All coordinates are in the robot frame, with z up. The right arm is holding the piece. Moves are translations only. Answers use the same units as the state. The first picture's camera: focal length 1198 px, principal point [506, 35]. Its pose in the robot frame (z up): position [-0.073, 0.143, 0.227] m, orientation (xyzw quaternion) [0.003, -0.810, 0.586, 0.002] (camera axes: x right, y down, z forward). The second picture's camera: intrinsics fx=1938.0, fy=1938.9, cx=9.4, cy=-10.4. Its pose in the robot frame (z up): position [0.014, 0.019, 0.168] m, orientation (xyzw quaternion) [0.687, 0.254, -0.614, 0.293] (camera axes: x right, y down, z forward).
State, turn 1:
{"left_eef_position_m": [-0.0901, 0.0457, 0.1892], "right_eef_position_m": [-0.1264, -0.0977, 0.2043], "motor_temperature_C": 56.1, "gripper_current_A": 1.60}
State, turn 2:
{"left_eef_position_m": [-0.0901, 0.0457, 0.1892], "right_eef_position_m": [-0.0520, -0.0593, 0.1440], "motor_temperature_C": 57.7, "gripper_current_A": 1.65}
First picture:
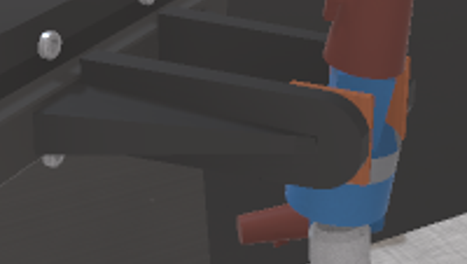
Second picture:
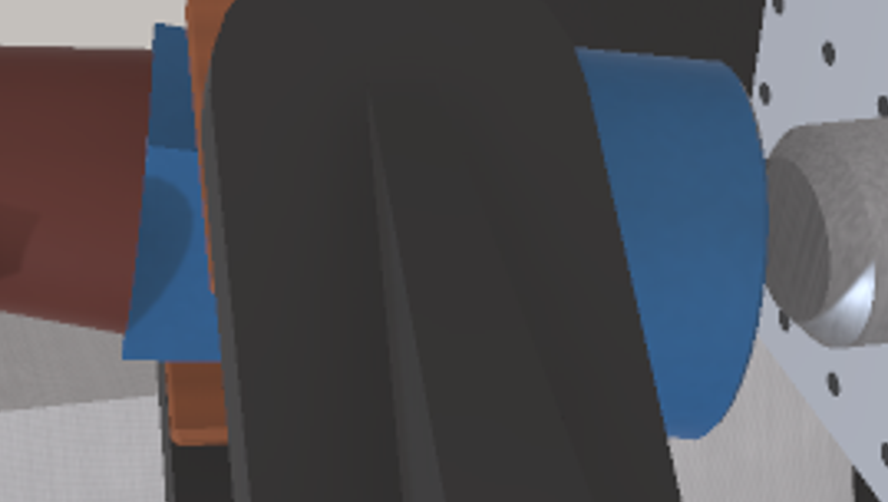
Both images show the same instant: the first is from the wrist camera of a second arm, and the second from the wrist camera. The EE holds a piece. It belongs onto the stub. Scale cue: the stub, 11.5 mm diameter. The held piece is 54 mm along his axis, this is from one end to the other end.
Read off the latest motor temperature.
57.7 C

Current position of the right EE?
[-0.0520, -0.0593, 0.1440]

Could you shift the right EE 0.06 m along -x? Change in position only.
[-0.0600, 0.0000, 0.0000]
